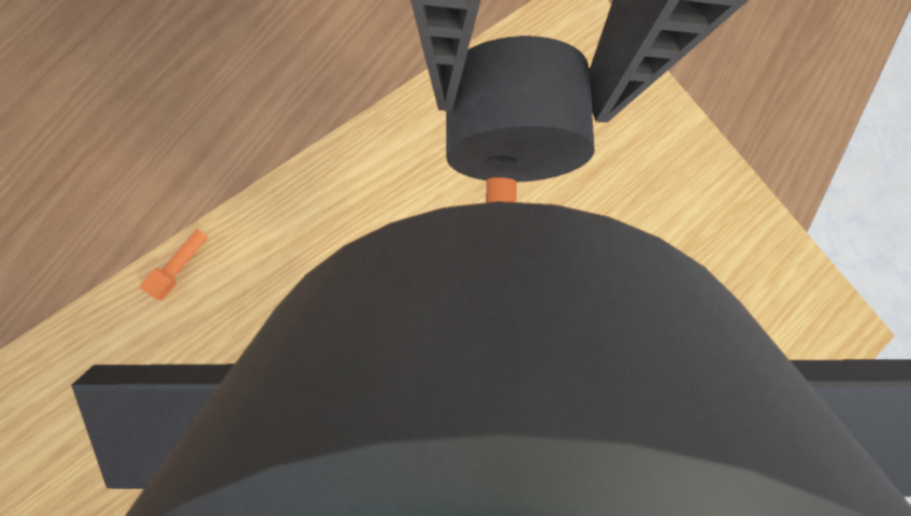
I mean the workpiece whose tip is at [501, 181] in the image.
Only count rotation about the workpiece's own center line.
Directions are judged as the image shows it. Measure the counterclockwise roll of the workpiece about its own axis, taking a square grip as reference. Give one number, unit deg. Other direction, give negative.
-14
